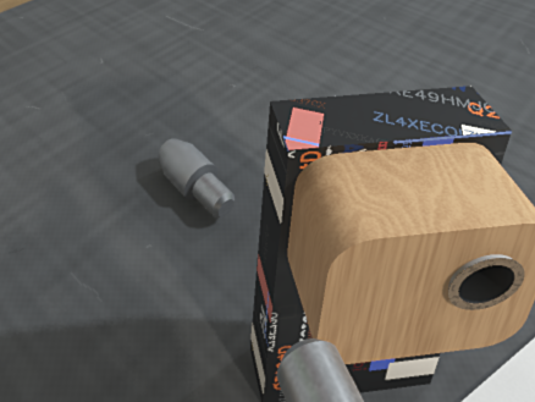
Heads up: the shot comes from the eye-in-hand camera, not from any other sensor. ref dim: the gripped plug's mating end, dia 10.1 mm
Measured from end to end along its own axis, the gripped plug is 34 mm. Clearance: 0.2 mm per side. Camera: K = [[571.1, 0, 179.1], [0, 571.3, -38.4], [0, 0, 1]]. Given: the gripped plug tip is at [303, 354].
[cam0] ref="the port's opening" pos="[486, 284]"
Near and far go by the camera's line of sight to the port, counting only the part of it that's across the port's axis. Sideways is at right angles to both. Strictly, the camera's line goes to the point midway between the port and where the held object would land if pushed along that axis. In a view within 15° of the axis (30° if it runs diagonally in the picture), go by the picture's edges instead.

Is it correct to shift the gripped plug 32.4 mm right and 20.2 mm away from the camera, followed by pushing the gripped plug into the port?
No. Tilt the gripped plug's back end 9° left, pivoting on its leading end. Then make that move, and slide it straight in.
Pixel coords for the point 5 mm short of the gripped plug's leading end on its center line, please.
[318, 388]
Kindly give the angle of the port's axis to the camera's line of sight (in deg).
62
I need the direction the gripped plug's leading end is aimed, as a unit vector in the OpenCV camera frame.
[-0.25, -0.38, 0.89]
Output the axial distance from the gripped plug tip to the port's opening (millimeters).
10.7
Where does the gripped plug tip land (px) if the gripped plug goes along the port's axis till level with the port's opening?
[284, 288]
